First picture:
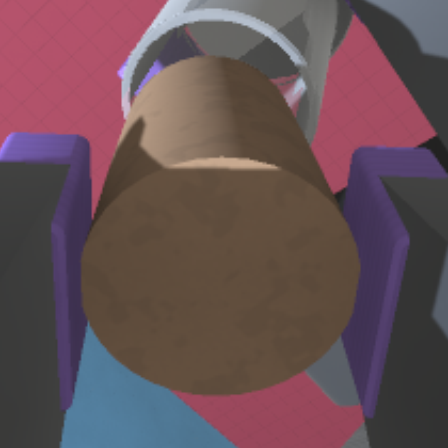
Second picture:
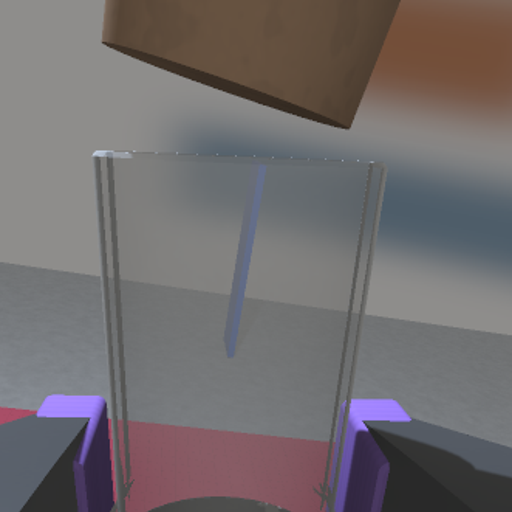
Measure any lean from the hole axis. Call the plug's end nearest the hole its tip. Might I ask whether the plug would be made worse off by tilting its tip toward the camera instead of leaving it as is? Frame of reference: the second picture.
No

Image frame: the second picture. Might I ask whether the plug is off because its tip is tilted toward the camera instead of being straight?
No

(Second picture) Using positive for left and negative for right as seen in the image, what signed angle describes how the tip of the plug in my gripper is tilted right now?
14°

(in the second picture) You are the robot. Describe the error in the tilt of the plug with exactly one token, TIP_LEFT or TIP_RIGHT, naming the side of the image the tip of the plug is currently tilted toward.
TIP_LEFT

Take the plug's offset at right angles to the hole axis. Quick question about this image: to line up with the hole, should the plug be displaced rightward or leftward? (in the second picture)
It should be displaced rightward.

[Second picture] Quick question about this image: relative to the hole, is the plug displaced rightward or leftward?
It's displaced leftward.

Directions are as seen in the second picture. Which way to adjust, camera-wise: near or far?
Far.

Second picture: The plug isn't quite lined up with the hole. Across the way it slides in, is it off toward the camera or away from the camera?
toward

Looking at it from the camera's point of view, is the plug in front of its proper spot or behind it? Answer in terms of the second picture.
front
